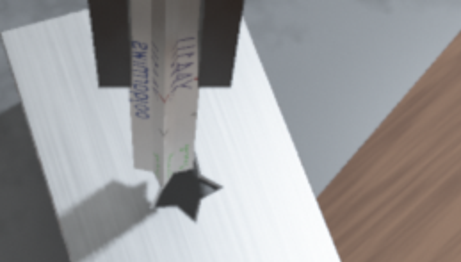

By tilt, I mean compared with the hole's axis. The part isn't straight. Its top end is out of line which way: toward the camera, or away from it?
toward
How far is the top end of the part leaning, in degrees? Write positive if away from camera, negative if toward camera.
-1.5°
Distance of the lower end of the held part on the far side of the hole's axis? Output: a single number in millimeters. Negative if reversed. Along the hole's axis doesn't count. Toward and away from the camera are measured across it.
+1
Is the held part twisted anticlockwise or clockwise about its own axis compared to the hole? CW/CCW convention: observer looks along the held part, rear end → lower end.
clockwise
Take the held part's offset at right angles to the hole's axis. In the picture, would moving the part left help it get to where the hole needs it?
No
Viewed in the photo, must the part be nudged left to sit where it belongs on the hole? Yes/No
No
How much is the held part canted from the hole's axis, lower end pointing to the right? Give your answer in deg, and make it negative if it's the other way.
+1.3
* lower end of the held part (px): x=163, y=159
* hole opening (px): x=182, y=186
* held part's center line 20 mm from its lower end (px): x=163, y=106
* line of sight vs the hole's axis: 24.0 deg
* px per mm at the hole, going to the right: 5.4
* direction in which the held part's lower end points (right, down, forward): [0.00, 0.26, 0.97]
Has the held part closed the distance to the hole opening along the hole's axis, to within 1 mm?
no
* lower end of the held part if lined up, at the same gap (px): x=185, y=165
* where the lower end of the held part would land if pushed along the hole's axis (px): x=161, y=181
